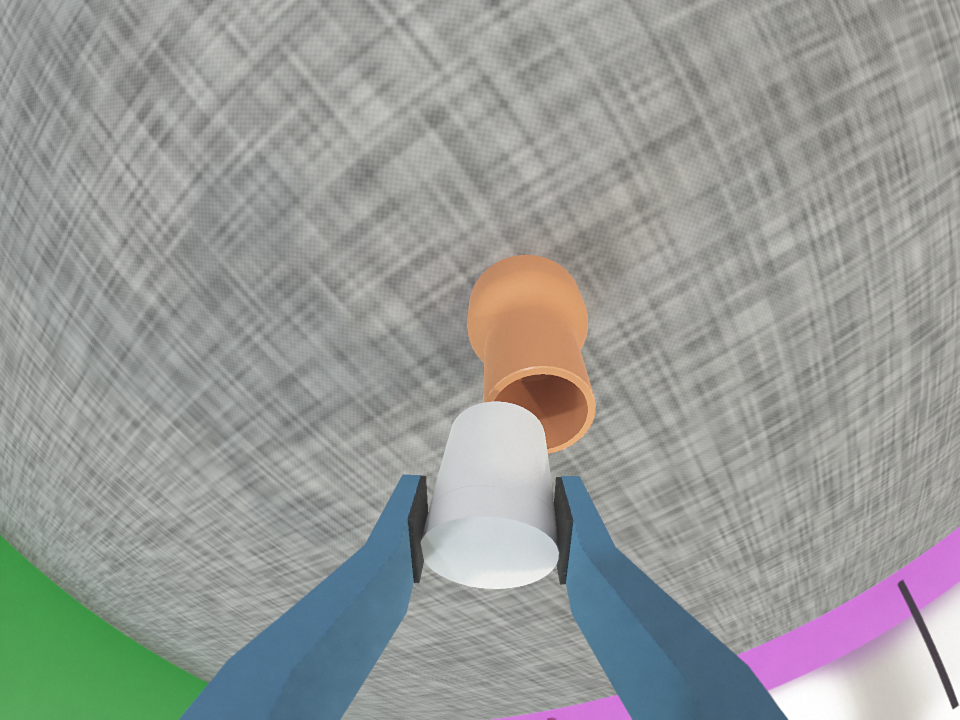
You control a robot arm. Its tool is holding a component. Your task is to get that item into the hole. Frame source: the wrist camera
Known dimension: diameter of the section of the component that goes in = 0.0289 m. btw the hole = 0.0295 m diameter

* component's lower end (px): x=497, y=438
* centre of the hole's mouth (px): x=539, y=414
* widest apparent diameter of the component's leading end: 94 px
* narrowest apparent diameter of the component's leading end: 68 px
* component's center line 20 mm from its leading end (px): x=493, y=493
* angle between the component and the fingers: 20 degrees
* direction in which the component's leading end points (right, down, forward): [0.08, -0.56, 0.83]

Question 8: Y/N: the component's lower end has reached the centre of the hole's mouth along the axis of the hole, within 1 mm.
no
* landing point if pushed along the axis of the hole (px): x=497, y=410
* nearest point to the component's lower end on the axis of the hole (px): x=543, y=441
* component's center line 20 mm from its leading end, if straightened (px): x=497, y=492

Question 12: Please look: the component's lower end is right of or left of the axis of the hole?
left

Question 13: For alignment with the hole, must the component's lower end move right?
yes

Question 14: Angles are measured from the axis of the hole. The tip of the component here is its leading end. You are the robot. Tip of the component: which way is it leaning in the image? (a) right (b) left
a

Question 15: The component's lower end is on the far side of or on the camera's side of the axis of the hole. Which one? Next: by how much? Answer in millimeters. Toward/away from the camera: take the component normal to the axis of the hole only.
2.6 mm to the camera's side

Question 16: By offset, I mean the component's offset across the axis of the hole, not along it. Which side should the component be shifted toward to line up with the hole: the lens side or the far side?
the far side
